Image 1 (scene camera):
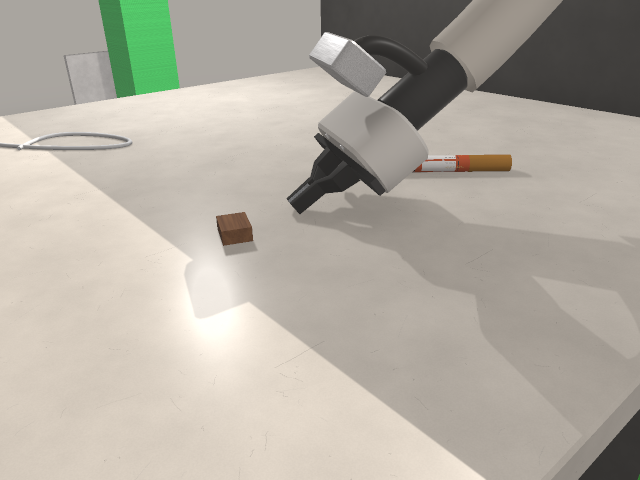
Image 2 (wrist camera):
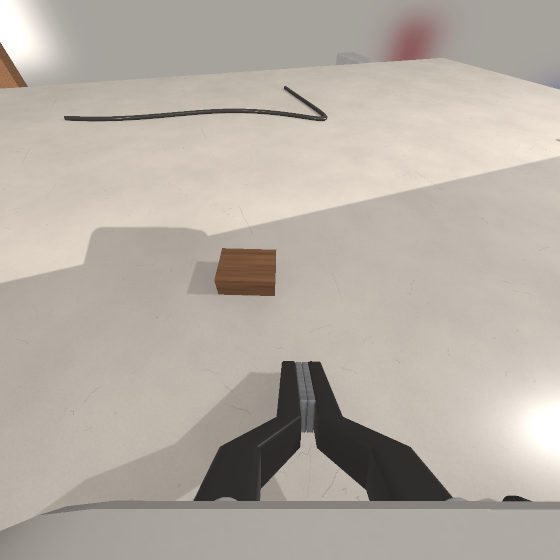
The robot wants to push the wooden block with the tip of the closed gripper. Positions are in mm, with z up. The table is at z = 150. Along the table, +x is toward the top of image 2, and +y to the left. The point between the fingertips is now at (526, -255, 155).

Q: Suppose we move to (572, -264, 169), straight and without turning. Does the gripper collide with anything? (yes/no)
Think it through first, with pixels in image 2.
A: Path of the gripper's tip: (300, 374) to (317, 265)
Height above the table: 5 mm to 19 mm
Nothing is in the way.
Answer: no
